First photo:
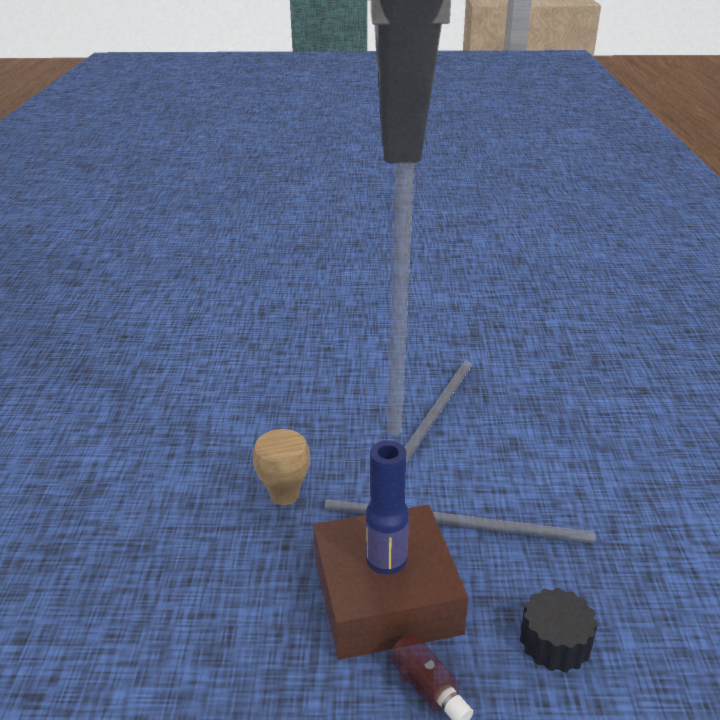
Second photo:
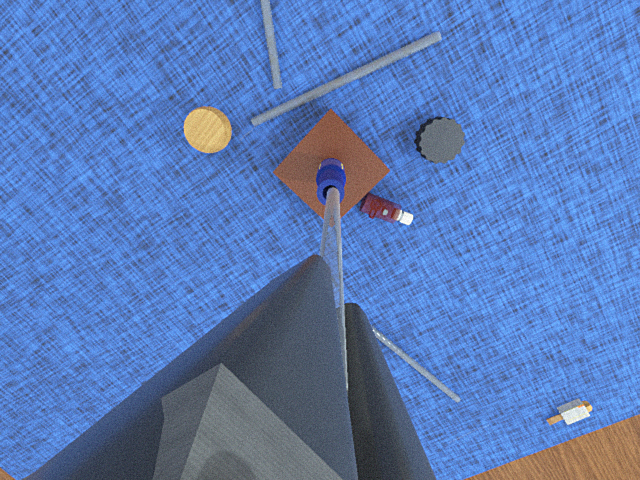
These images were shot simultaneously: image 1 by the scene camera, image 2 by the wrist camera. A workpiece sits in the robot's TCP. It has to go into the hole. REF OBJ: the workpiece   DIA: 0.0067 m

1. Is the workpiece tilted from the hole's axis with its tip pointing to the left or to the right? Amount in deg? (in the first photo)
1.0° left
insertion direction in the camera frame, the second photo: [0.03, -0.36, 0.93]
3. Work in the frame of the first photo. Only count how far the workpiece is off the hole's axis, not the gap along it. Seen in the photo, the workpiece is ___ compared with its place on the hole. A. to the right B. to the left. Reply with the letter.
A
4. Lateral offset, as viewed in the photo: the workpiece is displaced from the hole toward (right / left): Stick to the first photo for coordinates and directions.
Right
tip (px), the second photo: x=333, y=193
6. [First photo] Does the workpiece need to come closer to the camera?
Yes.
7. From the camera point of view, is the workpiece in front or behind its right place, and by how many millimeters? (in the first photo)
Behind, 1.3 mm
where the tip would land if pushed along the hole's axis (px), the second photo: x=333, y=189
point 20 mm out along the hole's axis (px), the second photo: x=330, y=202
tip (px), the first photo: x=394, y=430
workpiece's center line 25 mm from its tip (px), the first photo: x=396, y=382
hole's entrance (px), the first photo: x=388, y=452
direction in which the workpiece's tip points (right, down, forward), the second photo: [0.04, -0.32, 0.95]
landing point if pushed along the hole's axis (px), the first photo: x=393, y=450
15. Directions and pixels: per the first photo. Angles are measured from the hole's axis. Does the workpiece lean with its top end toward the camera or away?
away
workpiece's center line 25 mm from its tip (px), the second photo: x=332, y=203
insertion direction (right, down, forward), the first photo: [0.01, 0.84, 0.55]
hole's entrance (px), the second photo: x=330, y=193
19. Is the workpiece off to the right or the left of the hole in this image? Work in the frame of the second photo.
The right
